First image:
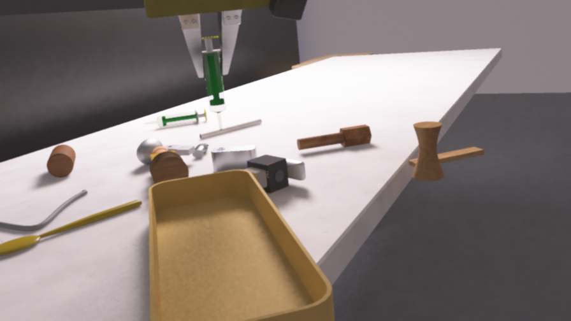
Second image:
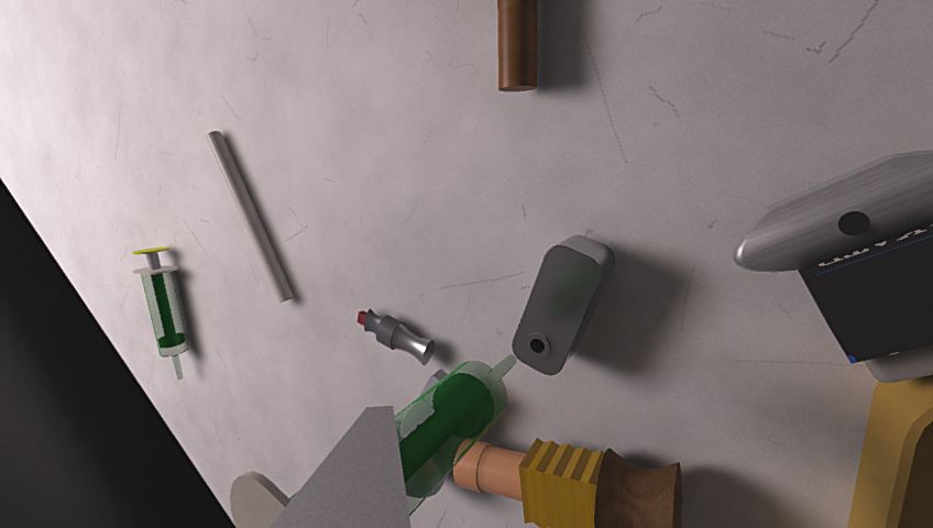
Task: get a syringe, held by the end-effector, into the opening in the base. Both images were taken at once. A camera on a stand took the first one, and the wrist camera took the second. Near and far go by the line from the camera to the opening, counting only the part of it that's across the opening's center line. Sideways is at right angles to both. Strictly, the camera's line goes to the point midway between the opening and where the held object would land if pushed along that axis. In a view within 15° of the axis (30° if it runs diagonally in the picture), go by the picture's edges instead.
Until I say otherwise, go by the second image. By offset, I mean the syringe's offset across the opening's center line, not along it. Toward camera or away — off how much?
1.5 mm toward the camera.
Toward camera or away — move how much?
1.5 mm away from the camera.
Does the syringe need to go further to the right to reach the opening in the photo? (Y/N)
Y
